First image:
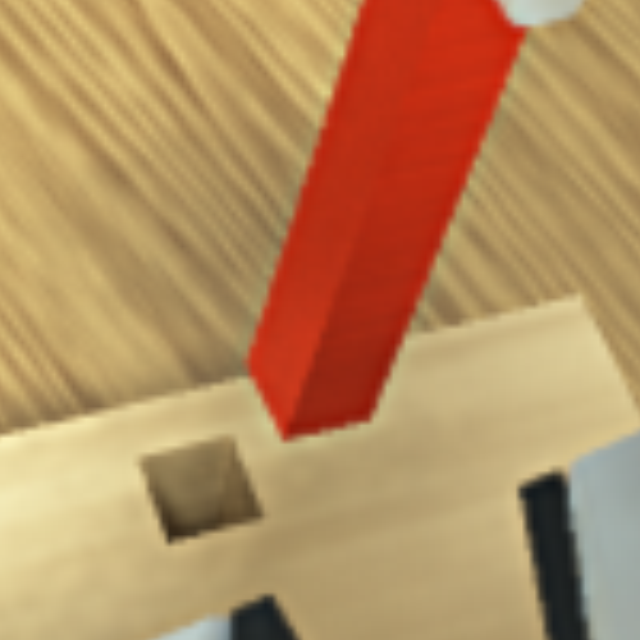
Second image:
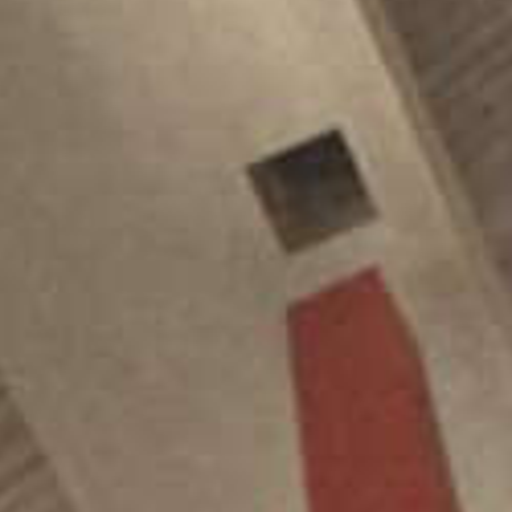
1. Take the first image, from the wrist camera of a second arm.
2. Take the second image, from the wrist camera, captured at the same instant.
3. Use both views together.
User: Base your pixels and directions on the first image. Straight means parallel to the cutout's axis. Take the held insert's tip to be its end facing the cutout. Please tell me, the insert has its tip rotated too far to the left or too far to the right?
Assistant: Too far to the left.
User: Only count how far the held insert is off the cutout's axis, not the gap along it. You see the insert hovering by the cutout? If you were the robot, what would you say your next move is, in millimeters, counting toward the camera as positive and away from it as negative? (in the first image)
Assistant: +4 mm
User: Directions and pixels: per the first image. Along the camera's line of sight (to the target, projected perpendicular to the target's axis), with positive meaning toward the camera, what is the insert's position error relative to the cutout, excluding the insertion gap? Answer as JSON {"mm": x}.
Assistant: {"mm": -4}
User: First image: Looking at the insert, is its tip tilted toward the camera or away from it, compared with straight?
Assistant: toward
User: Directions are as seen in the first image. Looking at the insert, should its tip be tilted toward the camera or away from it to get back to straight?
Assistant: away
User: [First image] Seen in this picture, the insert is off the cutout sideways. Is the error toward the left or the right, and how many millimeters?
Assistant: Toward the right, 8 mm
